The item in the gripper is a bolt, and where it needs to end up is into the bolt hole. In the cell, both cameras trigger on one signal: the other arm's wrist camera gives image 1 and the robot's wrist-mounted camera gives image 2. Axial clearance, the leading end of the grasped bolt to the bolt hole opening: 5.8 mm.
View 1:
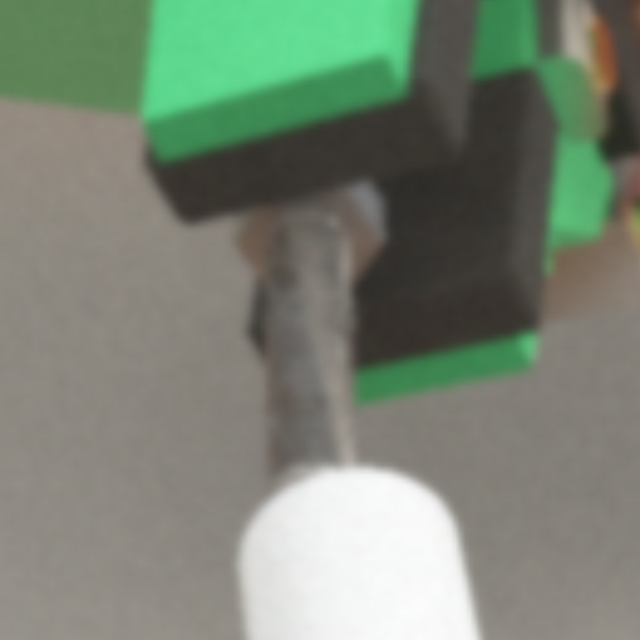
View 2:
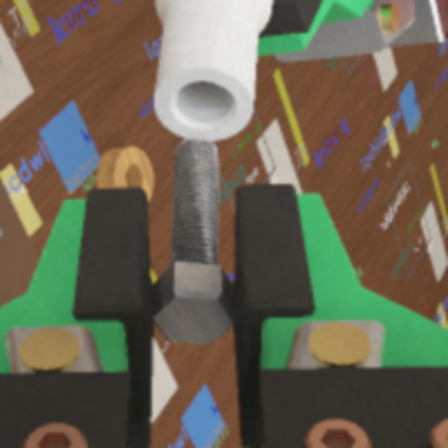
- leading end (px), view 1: (312, 502)
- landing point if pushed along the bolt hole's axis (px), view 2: (200, 116)
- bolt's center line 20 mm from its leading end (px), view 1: (307, 253)
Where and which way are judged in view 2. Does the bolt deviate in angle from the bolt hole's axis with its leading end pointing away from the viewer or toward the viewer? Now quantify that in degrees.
away, 7°
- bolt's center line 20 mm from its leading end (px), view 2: (194, 283)
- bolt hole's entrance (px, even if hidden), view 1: (348, 558)
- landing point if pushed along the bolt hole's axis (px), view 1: (323, 574)
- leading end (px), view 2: (196, 152)
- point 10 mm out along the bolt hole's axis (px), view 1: (328, 437)
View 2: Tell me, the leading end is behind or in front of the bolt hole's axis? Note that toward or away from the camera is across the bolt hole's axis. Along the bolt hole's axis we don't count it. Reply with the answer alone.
behind
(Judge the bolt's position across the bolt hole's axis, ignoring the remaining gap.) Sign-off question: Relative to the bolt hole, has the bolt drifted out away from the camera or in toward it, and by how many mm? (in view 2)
Out away from the camera, 1.6 mm
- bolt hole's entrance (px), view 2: (203, 106)
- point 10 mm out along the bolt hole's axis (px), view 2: (196, 171)
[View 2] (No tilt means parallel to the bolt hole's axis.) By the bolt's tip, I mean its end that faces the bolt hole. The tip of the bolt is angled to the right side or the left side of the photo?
It is angled to the left side.
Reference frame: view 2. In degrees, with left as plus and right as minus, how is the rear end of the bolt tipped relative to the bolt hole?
-3°
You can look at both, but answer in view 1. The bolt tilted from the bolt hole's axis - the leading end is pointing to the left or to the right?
left
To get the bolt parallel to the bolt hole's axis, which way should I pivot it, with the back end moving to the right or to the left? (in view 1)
left
